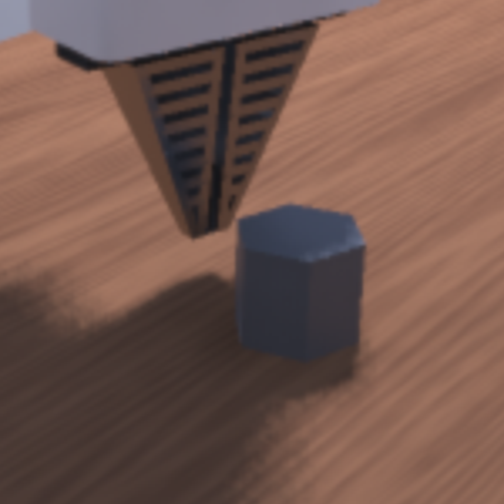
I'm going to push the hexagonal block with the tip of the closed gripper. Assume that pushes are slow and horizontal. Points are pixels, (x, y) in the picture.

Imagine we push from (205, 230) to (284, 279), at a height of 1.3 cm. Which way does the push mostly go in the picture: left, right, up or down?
right

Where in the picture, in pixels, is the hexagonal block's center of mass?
(297, 280)

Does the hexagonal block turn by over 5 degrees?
No.
